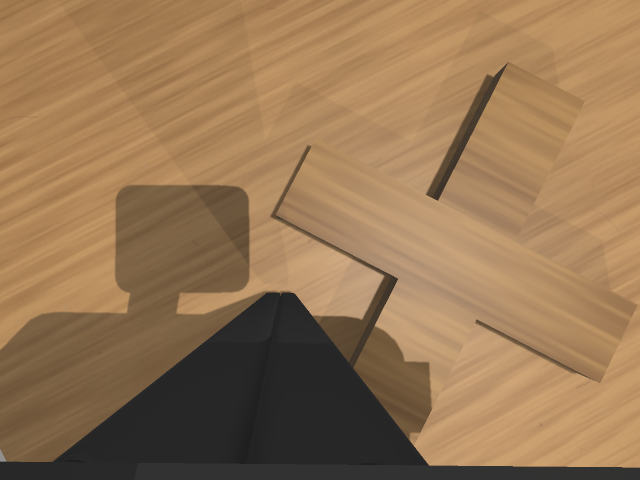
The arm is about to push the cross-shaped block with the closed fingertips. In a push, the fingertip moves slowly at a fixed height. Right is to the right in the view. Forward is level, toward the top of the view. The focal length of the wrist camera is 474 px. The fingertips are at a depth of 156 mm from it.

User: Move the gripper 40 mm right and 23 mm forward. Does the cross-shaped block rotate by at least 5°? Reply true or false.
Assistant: true

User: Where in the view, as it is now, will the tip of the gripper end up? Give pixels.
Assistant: (401, 229)

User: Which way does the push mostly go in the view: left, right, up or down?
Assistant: right

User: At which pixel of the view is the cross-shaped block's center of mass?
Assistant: (451, 259)
